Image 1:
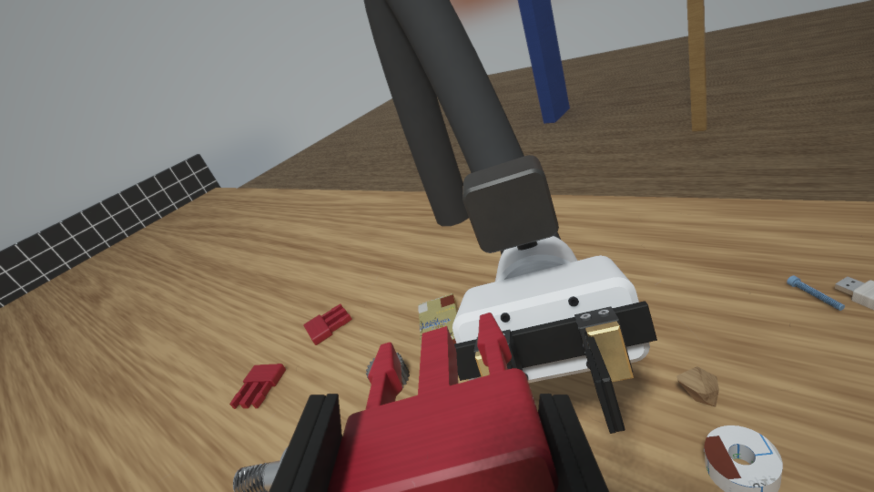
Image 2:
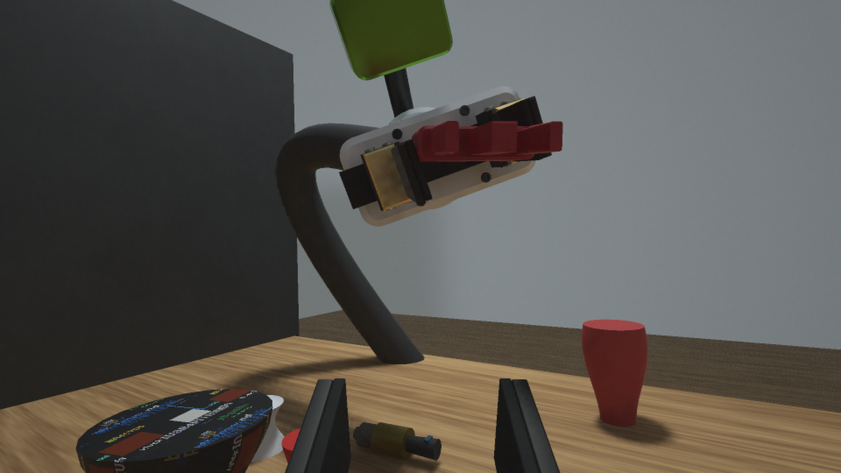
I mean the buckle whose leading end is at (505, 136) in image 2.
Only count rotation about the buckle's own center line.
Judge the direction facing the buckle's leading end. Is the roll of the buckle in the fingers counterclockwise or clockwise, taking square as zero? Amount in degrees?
clockwise, 19 degrees

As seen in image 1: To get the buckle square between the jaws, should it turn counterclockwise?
no
